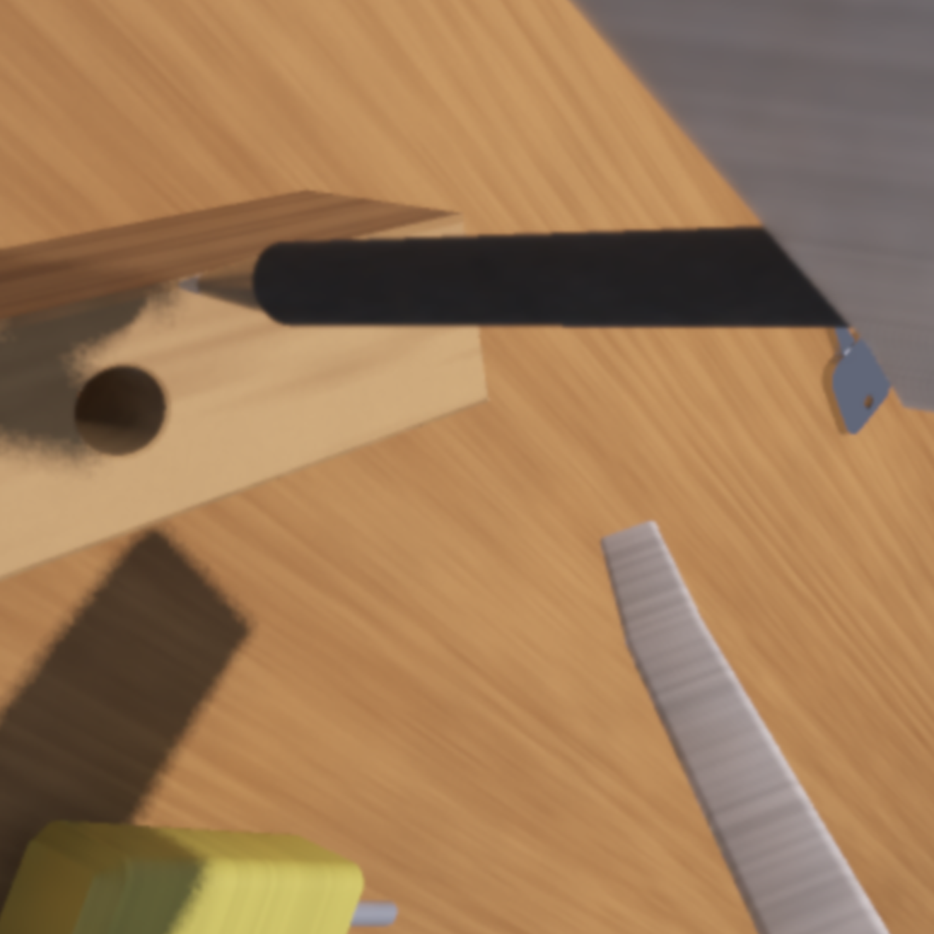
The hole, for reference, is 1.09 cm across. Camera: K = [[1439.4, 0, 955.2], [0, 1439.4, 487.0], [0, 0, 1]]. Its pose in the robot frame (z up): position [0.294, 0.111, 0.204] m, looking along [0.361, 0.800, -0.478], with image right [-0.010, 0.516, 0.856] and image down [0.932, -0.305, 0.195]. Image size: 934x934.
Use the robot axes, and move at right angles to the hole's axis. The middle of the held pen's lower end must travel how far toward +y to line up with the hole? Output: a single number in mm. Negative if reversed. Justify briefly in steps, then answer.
Move toward the bottom of the picture ≈ 15.8 mm, along [0.89, -0.46, 0.00]
Move further from the camera ≈ 4.2 mm, along [0.46, 0.89, 0.00]
y: 15.8 × -0.46 + 4.2 × 0.89 = -3.5 mm
Answer: -3.5
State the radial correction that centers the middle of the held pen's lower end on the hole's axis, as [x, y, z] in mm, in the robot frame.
[16.0, -3.5, 0.0]
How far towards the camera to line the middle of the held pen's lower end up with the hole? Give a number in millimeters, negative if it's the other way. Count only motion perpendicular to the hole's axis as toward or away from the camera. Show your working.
Leading end at (182, 285), hole at (123, 411)
Gap along the axis ≈ 11.0 mm
Pushed straight in, it lands at (125, 273)
Its miss has a component of 35.3 px nearer to the camera
Scale that way ≈ 8.43 px/mm
Offset = 35.3 / 8.43 = 4.2 mm
Answer: -4.2
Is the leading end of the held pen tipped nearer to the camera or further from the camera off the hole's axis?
nearer
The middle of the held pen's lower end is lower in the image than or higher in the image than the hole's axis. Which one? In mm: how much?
15.8 mm higher
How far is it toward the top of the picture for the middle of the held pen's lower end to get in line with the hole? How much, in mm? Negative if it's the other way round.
-15.8
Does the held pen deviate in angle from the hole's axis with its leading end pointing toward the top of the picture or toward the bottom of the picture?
down
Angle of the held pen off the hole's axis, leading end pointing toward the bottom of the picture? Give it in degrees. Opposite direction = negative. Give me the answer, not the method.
9
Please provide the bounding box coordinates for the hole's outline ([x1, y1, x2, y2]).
[76, 366, 167, 456]
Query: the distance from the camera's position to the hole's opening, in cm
19.8 cm
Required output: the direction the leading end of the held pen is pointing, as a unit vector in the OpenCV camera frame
[-0.90, -0.05, 0.43]
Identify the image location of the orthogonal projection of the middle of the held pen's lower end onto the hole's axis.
(179, 427)
